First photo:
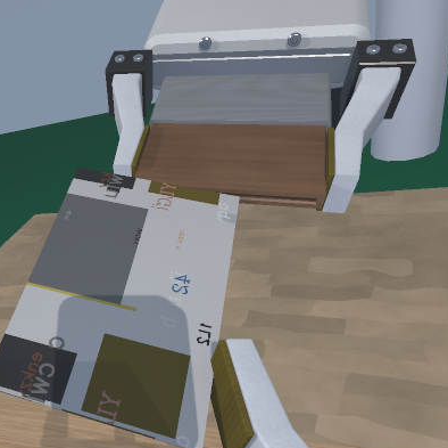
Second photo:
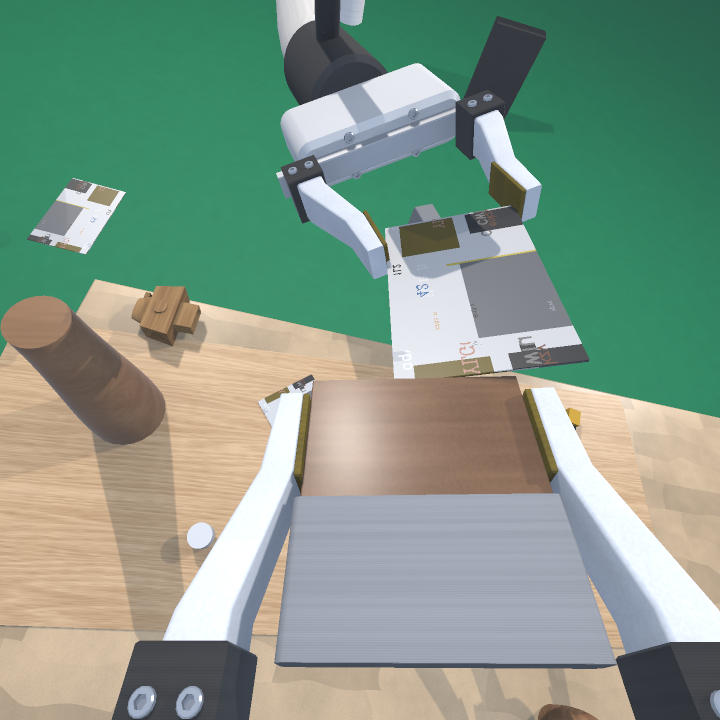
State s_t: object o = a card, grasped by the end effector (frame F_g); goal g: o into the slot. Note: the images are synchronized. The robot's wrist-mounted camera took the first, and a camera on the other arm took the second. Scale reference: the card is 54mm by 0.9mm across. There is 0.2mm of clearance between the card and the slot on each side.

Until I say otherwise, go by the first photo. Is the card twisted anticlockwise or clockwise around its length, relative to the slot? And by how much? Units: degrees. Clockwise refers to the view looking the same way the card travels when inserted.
clockwise, 9 deg

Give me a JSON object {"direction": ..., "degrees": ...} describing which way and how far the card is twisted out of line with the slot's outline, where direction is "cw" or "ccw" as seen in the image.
{"direction": "cw", "degrees": 9}

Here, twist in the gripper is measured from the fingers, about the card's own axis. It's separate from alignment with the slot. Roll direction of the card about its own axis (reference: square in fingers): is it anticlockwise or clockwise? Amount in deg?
anticlockwise, 1 deg

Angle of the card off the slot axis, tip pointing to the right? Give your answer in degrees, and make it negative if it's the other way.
0
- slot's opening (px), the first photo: (221, 195)
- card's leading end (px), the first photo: (155, 182)
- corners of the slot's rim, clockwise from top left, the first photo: (141, 188), (312, 199), (311, 202), (141, 191)
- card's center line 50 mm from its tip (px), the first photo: (121, 298)
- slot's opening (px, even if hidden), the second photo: (413, 384)
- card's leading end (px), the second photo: (488, 373)
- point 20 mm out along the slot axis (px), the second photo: (408, 336)
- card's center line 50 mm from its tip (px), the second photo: (461, 268)
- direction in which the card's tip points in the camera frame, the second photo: [-0.01, 0.75, -0.66]
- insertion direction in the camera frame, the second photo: [-0.01, 0.75, -0.66]
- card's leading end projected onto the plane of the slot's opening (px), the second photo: (488, 373)
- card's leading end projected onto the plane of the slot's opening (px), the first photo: (155, 181)
